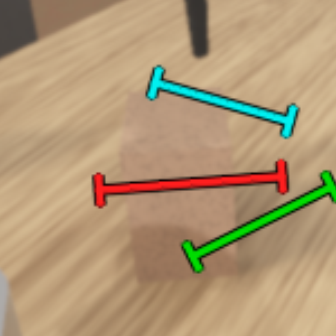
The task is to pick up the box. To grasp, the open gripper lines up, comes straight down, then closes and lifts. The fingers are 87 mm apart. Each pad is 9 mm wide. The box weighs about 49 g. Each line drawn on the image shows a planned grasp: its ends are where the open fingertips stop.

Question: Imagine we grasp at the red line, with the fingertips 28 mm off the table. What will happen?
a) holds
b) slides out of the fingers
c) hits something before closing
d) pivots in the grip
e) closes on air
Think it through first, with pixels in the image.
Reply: Open fingertips: (99, 190) and (282, 176)
Way in: clear.
The fingers overlap it by 36 mm from their tips.
Width at the pads: 45 mm
Once gripped, the pads press on it head-on.
Weight: about 49 g
Center of mass: (181, 181), 5 mm horizontally from the middle of where it's gripped
The pads can hold that.
Answer: a
